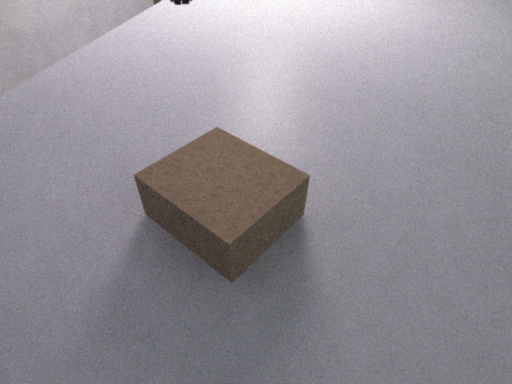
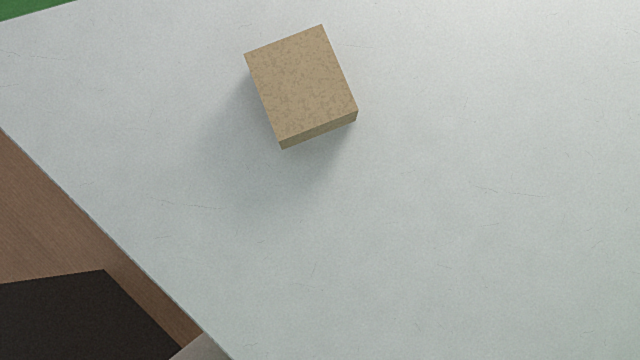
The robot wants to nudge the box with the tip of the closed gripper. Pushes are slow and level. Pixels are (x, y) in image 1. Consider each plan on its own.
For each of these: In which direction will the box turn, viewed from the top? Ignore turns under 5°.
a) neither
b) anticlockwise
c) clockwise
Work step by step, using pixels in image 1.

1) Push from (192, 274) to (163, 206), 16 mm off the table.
Center of mass: (223, 195)
Looking along the push, its line passes 34 mm left of the center of mass.
Pushing on the left turns it clockwise.
Answer: c

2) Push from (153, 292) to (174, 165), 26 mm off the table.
Center of mass: (223, 195)
Looking along the push, its line passes 29 mm left of the center of mass.
Pushing on the left turns it clockwise.
Answer: c

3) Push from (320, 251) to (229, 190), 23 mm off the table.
Center of mass: (223, 195)
Looking along the push, its line passes 1 mm right of the center of mass.
That leaves almost no lever to turn it.
Answer: a
